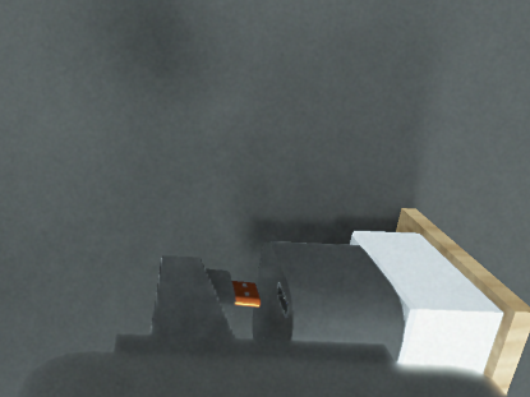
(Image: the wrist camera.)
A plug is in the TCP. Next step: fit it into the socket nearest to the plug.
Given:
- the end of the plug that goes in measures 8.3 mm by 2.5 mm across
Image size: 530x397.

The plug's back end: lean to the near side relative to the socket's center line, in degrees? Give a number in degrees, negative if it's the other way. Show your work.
Tip at (257, 294)
10 mm back along its center line: (220, 291)
If it were straight, that would be at (220, 293)
The difference has a component of 0.1 px to the near side
At about 0.61 px/mm, that's 0.1 / 0.61 = 0.2 mm
Its back end leans asin(0.2 / 10) = 1° that way, so its tip points to the far side
Final answer: +1

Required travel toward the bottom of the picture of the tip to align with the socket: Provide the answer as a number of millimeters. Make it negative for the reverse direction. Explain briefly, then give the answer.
Tip at (257, 294), socket at (282, 299)
Gap along the axis ≈ 6.7 mm
Pushed straight in, it lands at (282, 295)
Its miss has a component of 4.2 px toward the top of the picture
Scale that way ≈ 4.0 px/mm
Offset = 4.2 / 4.0 = 1.0 mm
Final answer: +1.0
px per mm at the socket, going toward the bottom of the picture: 4.0
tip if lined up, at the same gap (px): (257, 298)
